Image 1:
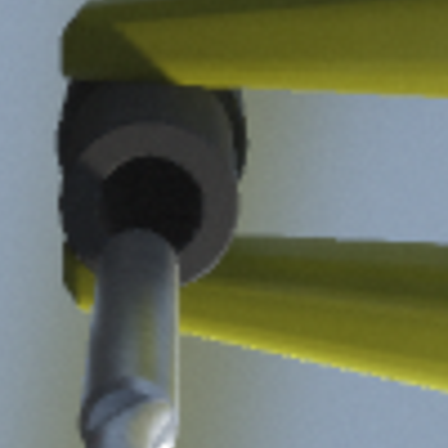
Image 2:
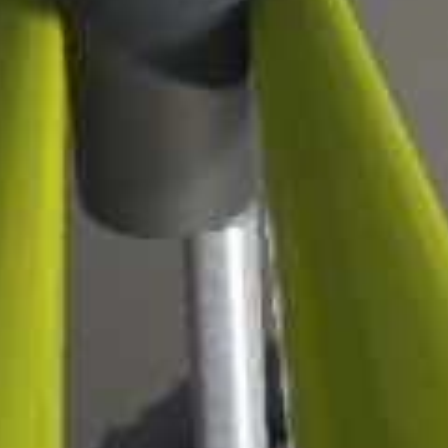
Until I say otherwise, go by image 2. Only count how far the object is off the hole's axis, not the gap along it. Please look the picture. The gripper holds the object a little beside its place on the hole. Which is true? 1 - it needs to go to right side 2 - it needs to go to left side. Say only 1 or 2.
2
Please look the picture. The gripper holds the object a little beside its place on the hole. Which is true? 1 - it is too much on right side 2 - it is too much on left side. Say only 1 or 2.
1
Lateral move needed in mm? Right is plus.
-5 mm
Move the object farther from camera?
No
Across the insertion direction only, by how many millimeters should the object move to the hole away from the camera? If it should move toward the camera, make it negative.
-1 mm
